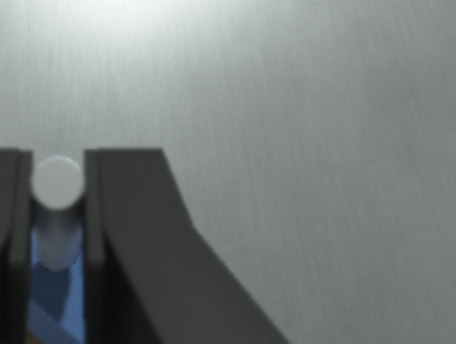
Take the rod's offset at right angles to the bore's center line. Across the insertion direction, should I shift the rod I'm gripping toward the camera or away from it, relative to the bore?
I should shift it away from the camera.
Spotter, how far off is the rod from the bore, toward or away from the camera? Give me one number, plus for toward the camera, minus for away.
+0.9 mm
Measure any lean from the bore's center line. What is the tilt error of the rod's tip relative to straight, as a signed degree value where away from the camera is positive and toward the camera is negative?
+6°
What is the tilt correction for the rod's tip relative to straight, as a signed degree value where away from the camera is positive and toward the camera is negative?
-6°
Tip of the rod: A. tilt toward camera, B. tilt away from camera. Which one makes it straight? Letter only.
A
